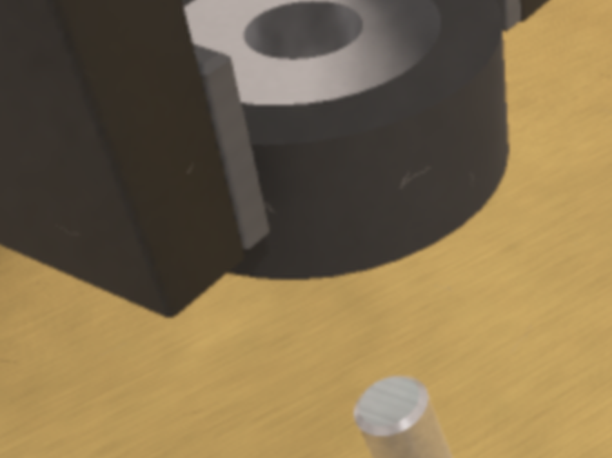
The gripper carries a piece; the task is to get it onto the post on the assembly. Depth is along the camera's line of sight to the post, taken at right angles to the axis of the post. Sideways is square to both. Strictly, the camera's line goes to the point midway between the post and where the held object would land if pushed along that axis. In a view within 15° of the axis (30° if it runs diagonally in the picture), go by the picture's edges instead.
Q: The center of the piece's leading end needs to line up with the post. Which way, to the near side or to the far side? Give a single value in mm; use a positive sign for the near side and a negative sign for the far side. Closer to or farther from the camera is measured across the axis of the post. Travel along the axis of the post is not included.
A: 4.0
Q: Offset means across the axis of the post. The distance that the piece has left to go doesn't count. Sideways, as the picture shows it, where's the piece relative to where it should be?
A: Too far right
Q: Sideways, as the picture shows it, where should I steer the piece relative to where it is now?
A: Further left
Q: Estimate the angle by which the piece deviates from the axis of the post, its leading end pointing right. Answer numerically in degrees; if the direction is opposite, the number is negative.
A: -9
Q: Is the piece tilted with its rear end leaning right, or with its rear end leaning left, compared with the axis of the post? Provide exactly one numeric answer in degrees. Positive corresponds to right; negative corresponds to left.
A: 9
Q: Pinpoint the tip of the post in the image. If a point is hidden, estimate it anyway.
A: [389, 400]
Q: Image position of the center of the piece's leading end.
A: [327, 163]
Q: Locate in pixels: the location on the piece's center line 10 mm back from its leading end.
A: [310, 65]
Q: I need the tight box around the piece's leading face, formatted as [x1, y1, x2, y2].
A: [135, 66, 508, 286]
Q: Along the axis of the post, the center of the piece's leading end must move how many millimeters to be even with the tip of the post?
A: 26.8 mm
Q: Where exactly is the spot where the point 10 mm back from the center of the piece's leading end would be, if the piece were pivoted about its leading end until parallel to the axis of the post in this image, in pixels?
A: [290, 70]
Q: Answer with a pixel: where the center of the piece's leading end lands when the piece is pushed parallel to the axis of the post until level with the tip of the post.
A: [406, 361]
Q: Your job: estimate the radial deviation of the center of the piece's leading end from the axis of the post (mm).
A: 5.0
